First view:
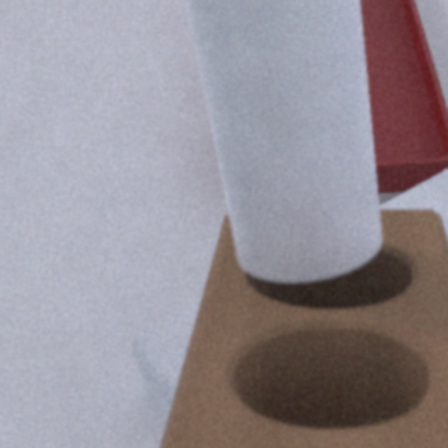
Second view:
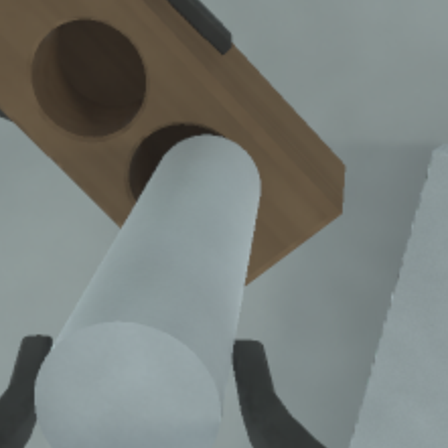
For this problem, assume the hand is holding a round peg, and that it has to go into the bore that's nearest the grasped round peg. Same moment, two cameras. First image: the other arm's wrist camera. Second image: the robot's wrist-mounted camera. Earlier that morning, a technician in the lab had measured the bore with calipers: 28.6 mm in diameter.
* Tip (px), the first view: (309, 246)
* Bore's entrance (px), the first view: (331, 269)
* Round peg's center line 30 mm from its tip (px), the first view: (284, 75)
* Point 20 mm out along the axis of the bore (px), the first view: (331, 157)
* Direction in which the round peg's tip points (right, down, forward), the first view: [0.13, 0.79, 0.60]
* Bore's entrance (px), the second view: (184, 181)
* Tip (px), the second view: (206, 188)
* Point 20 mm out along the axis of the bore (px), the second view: (170, 214)
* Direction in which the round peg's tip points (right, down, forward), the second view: [0.20, -0.40, 0.89]
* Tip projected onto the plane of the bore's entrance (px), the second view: (208, 184)
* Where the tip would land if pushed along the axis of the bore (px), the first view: (309, 259)

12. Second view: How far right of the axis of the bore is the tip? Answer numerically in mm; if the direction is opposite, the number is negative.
5.7

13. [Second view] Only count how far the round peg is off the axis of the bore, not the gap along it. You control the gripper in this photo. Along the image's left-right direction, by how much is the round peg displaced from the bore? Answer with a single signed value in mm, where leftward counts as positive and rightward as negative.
-5.7 mm

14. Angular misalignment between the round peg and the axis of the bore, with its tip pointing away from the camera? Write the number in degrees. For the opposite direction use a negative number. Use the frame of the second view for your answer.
8

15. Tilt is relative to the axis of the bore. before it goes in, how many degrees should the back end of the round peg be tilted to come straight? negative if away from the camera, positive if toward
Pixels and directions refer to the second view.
-8°
